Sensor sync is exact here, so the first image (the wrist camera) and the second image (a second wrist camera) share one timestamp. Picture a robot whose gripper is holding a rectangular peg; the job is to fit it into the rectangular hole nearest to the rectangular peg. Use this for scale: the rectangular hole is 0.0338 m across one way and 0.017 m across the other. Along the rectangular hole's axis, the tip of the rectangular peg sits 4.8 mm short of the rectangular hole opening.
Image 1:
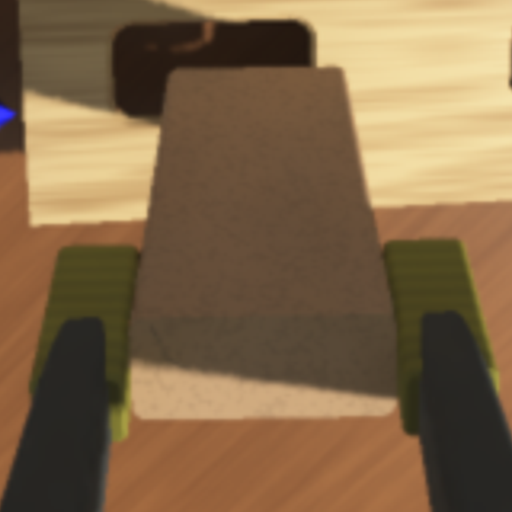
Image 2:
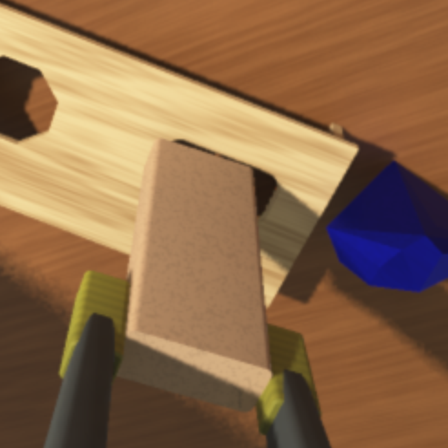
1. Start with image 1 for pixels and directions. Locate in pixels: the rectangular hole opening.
(212, 71)
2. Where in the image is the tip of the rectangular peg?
(257, 103)
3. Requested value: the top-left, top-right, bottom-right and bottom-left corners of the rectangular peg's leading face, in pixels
(167, 69), (346, 65), (346, 138), (170, 141)
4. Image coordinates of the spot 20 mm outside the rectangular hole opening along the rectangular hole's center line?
(221, 120)
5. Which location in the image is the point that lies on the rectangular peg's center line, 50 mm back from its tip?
(261, 263)
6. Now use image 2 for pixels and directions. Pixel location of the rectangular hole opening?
(217, 182)
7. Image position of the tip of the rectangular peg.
(198, 170)
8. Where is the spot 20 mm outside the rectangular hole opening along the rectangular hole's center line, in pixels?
(211, 222)
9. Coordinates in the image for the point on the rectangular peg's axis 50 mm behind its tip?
(194, 294)
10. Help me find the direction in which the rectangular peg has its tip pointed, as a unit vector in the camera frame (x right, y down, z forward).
[0.04, -0.45, 0.89]
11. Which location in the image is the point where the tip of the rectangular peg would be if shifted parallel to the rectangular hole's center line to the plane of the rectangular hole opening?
(199, 162)
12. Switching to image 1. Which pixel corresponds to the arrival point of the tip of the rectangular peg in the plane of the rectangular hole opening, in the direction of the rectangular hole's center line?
(254, 92)
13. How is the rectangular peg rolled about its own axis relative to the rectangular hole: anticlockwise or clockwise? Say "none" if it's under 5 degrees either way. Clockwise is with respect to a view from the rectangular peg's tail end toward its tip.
none
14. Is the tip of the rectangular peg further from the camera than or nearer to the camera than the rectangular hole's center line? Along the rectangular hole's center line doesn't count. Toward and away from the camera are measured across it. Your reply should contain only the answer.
further
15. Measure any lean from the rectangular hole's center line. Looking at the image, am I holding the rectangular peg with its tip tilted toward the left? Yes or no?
No
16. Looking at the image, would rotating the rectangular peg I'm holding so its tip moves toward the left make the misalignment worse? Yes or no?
No
